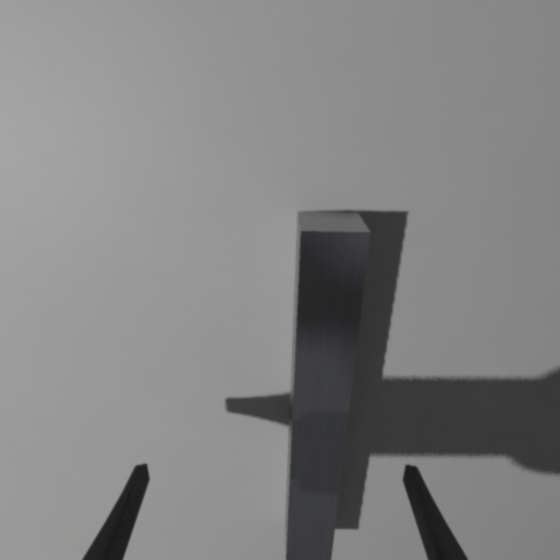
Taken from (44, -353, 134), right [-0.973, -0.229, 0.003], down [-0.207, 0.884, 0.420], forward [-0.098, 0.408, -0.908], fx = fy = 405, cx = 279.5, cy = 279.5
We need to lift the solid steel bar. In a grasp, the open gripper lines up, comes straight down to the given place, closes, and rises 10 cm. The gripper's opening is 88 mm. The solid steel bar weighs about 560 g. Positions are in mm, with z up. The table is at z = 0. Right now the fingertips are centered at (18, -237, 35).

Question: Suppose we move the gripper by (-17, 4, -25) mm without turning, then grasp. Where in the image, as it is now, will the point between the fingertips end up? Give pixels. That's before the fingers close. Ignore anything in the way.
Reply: (314, 433)

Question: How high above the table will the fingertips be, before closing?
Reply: 10 mm

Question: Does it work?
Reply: Yes.
